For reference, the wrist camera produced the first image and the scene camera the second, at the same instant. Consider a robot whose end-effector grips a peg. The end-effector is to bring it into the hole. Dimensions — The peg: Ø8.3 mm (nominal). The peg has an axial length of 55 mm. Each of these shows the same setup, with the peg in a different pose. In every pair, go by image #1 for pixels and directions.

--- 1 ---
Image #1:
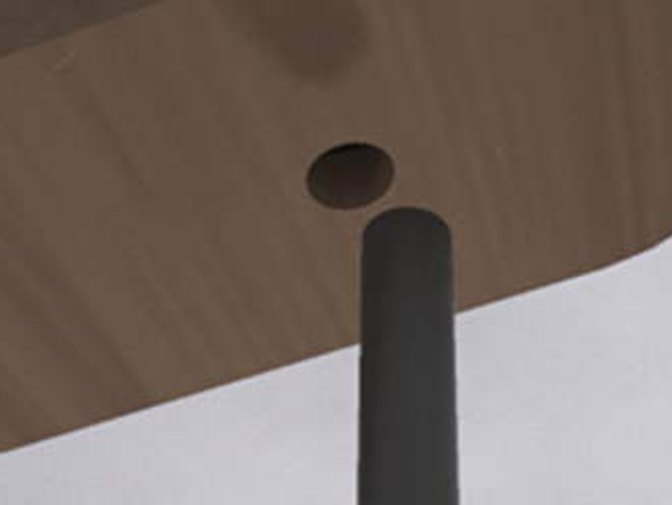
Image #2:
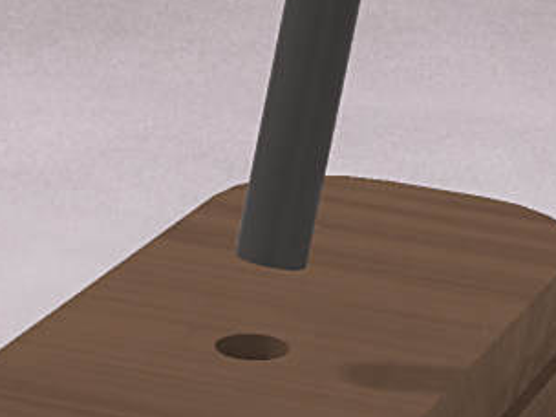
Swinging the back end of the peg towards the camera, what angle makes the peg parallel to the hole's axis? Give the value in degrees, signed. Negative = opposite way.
-4
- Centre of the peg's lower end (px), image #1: x=406, y=241
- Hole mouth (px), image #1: x=350, y=177

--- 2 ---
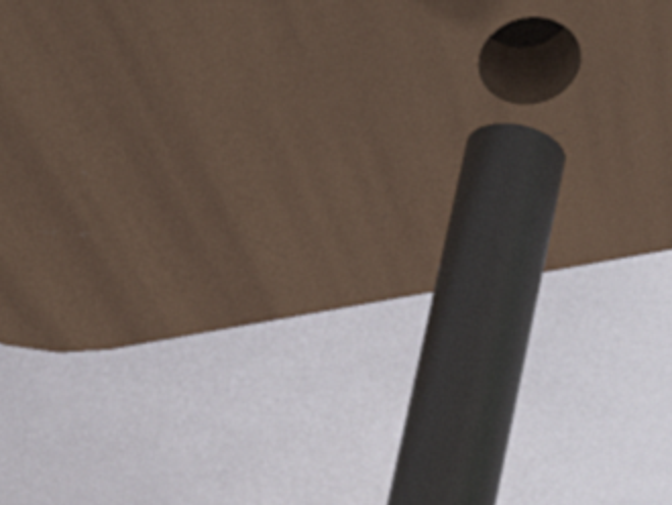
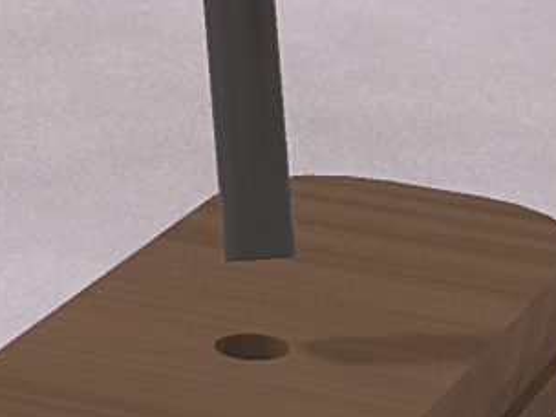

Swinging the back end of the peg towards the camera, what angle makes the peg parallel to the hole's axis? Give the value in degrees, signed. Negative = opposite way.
16
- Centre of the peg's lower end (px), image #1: x=515, y=152
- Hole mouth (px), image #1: x=529, y=62
